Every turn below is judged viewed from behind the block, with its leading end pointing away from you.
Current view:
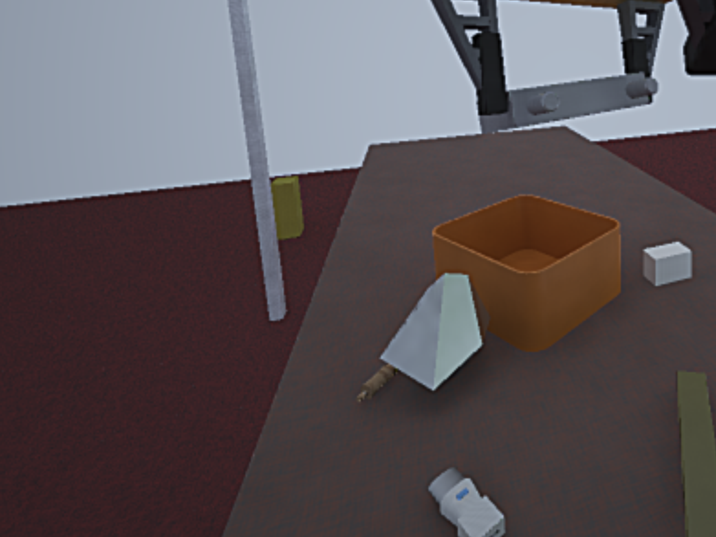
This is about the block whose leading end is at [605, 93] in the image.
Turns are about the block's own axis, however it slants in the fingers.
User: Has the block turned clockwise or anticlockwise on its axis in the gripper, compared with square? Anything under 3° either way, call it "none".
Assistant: Clockwise
